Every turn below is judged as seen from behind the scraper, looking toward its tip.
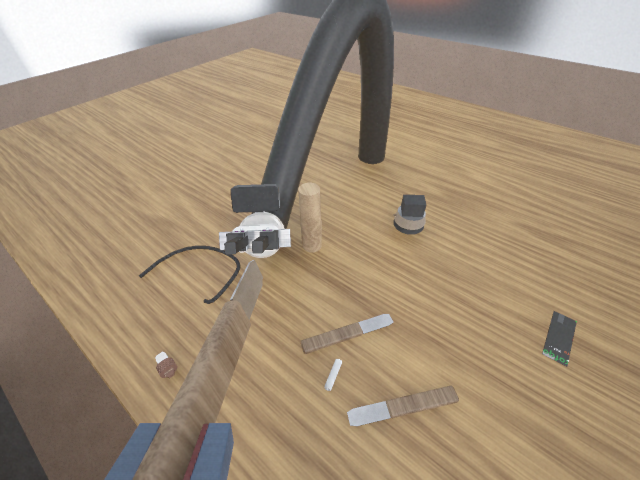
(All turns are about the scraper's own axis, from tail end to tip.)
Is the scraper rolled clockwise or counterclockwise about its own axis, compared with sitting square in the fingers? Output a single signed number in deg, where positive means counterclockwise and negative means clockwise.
+19
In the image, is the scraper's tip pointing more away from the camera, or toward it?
away
